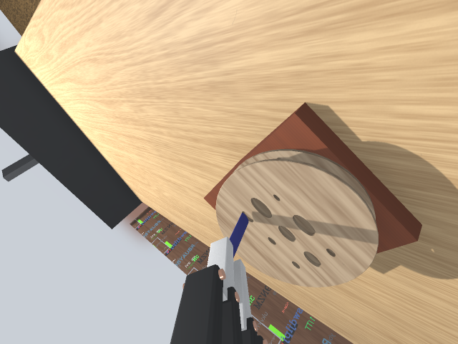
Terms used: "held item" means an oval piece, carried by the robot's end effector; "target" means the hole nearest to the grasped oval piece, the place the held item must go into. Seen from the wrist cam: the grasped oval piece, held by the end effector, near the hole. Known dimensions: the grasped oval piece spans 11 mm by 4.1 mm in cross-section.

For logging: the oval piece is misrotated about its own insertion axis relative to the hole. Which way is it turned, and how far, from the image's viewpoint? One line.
clockwise 23.0 degrees

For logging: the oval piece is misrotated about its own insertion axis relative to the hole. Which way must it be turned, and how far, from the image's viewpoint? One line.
counterclockwise 23.0 degrees

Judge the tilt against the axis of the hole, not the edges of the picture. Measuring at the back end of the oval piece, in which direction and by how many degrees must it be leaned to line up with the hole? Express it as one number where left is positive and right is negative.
+4.4°

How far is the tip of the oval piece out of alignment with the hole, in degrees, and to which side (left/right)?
4.4 degrees, left

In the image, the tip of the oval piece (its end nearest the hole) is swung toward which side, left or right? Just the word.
left

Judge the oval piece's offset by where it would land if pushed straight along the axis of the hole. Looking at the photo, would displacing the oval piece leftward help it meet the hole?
No
